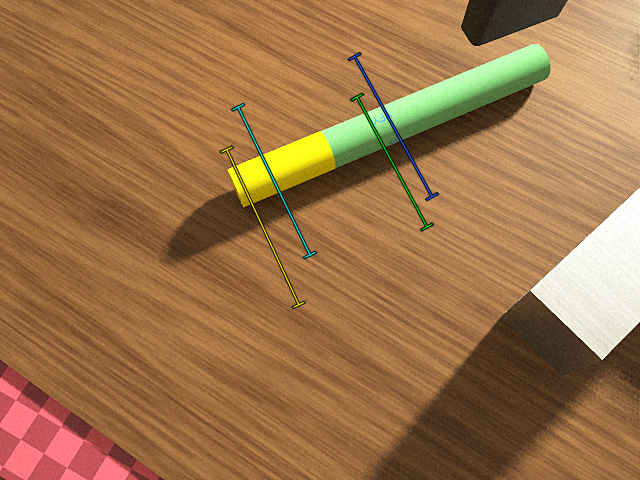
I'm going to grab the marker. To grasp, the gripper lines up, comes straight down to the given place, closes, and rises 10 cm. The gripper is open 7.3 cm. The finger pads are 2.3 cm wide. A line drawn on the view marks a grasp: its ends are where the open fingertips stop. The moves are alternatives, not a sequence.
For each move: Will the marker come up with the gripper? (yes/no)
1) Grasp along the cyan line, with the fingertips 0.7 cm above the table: yes
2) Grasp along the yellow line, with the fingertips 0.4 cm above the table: yes
